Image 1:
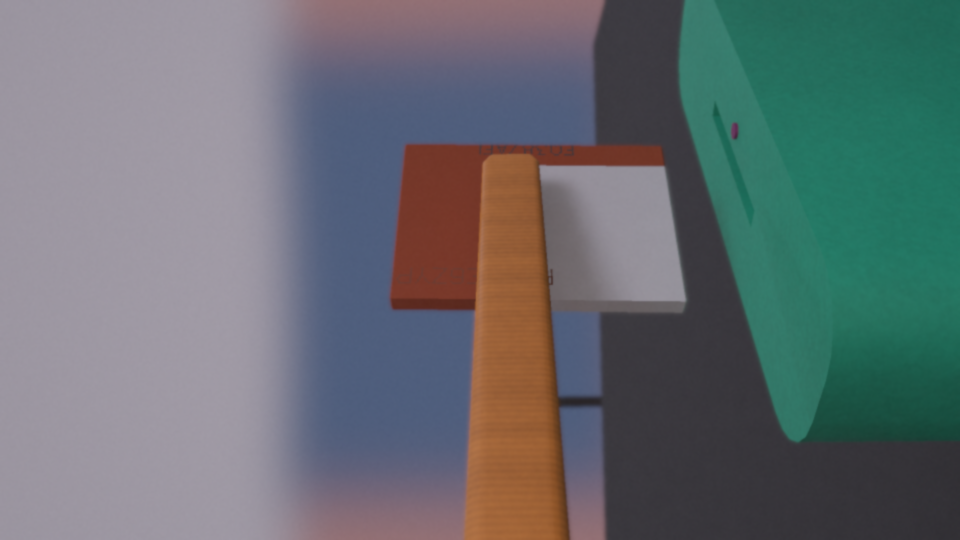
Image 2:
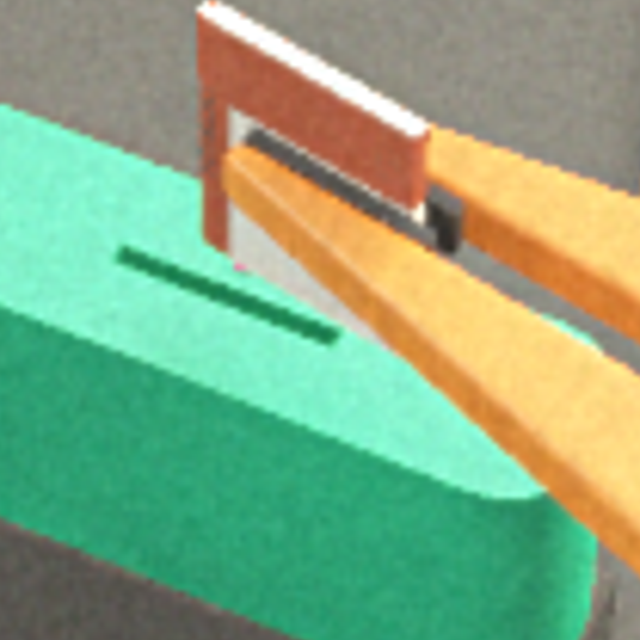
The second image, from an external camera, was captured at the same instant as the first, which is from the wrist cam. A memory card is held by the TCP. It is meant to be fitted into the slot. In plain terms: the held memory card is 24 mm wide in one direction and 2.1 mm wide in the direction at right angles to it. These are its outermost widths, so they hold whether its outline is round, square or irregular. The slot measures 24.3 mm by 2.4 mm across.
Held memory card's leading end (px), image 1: [672, 224]
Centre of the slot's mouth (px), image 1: [731, 158]
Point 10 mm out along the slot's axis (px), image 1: [649, 160]
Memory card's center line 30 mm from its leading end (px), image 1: [415, 221]
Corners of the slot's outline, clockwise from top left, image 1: [714, 100], [754, 210], [750, 227], [712, 116]
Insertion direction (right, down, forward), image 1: [1.00, -0.02, -0.04]
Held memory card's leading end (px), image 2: [308, 296]
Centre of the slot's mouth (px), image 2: [226, 295]
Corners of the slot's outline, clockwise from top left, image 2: [121, 243], [343, 330], [333, 349], [110, 261]
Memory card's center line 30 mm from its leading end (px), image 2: [312, 82]
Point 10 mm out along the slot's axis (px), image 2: [224, 232]
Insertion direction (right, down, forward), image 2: [-0.05, 0.45, 0.89]
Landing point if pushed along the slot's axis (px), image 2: [309, 348]
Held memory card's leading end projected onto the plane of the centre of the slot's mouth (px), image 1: [745, 222]
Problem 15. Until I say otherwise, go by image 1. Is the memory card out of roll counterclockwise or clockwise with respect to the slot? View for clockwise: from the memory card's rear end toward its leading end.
Clockwise
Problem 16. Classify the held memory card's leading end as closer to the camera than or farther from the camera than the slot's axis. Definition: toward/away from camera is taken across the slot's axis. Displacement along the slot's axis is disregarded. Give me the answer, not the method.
Closer
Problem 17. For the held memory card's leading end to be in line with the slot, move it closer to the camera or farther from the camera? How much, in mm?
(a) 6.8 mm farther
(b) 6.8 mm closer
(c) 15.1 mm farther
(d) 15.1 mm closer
a
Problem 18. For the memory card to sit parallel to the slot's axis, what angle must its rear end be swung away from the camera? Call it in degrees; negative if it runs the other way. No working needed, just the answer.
+1
